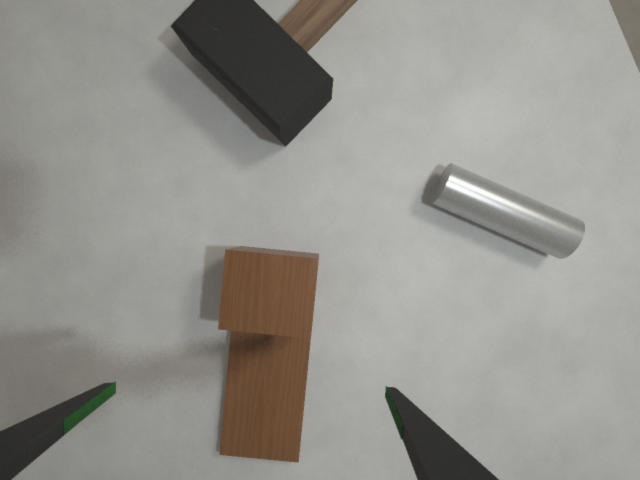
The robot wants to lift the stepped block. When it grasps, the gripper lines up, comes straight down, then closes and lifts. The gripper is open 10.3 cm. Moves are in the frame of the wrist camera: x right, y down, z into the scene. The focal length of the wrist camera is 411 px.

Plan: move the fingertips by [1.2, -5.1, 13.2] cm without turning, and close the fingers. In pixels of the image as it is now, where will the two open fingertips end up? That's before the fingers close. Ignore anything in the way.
[225, 247] and [372, 249]

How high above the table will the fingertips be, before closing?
2.6 cm

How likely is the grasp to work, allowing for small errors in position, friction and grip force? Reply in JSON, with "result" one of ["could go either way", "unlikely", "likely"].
{"result": "unlikely"}

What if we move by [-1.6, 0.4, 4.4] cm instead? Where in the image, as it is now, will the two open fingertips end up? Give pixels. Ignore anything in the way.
[127, 362] and [338, 366]

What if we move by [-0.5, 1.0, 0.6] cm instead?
[109, 406] and [369, 410]
